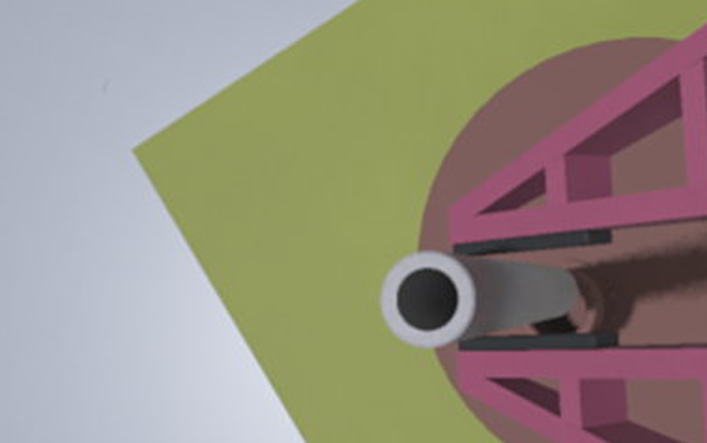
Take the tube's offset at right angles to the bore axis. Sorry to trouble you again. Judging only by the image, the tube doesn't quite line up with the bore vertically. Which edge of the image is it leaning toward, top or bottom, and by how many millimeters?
Top, 3 mm
